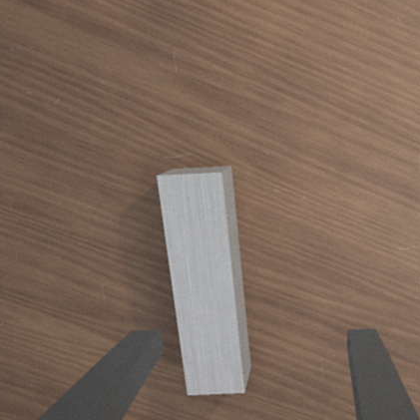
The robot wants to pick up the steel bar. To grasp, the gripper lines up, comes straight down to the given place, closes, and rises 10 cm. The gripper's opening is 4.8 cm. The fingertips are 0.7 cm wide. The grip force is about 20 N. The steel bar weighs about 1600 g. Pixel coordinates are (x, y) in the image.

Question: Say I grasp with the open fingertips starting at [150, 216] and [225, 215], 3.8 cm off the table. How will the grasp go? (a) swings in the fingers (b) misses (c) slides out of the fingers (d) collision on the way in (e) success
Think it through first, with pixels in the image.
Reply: Way in: clear.
Between the pads: nothing. They close 0.6 cm short of it.
Answer: b
